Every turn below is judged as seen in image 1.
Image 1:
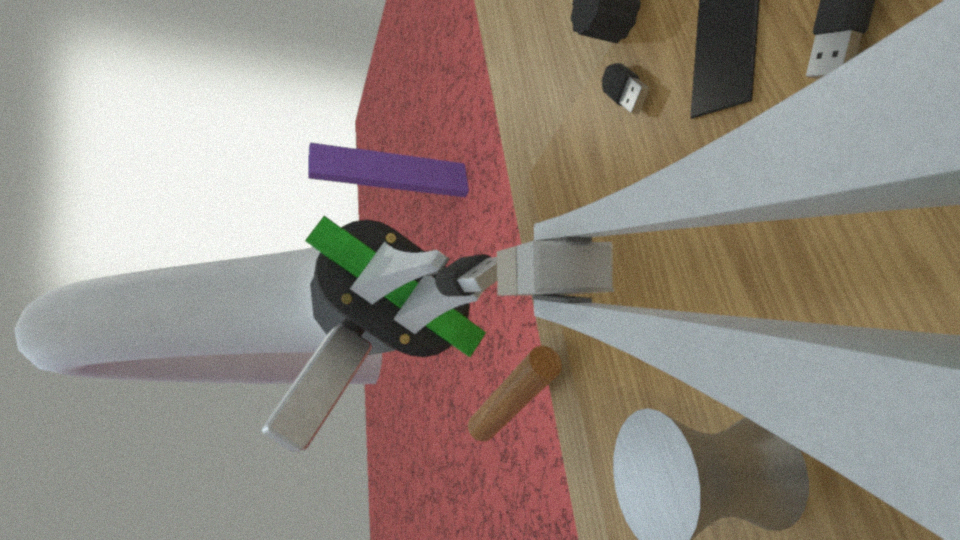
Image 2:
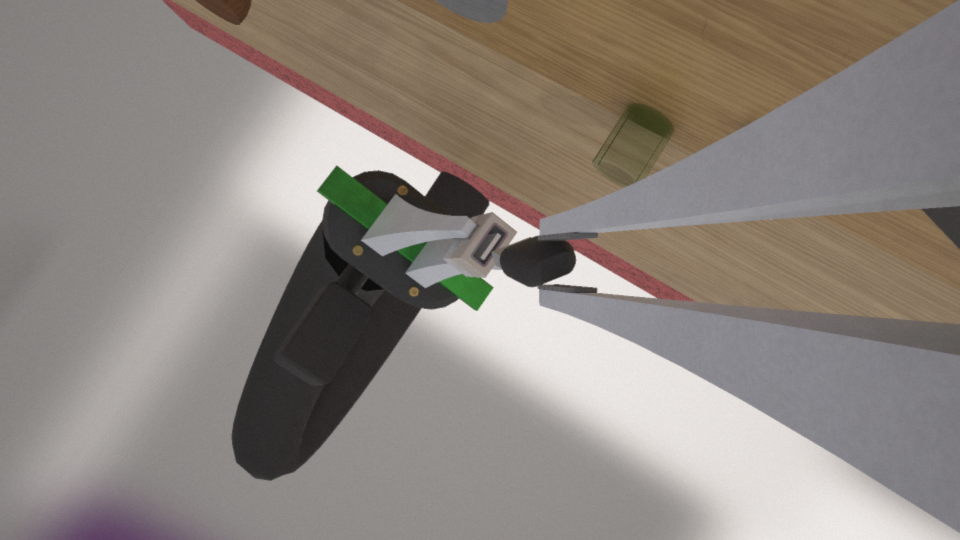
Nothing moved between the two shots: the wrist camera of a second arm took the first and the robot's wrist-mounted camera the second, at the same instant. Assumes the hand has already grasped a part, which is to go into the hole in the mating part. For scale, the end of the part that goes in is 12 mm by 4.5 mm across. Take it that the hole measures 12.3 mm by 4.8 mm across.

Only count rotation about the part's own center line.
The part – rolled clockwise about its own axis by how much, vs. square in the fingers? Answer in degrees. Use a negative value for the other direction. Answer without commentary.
+21.3
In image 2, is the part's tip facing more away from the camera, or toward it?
away
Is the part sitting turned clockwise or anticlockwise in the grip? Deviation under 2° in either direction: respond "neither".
clockwise
